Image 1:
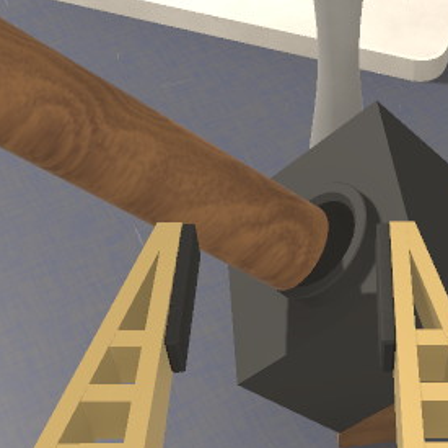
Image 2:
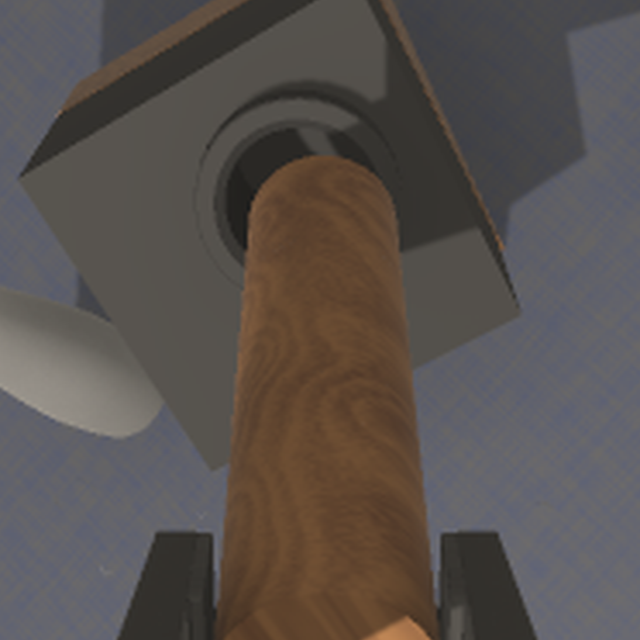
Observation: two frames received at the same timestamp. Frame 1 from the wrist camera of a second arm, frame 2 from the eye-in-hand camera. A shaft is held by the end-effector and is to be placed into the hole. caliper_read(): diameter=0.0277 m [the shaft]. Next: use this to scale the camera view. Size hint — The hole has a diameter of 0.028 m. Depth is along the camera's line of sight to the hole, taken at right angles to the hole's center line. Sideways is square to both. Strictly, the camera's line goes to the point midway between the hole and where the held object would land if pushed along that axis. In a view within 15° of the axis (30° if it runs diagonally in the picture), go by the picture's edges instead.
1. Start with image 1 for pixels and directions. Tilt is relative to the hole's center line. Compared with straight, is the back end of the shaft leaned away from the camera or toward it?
Away from the camera
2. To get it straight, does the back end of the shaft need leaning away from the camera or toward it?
Toward the camera
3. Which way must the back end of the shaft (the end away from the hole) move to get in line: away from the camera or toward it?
Toward it
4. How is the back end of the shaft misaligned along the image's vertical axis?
Tilted down
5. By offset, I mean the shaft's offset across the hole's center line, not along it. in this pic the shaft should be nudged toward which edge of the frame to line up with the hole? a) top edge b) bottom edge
a
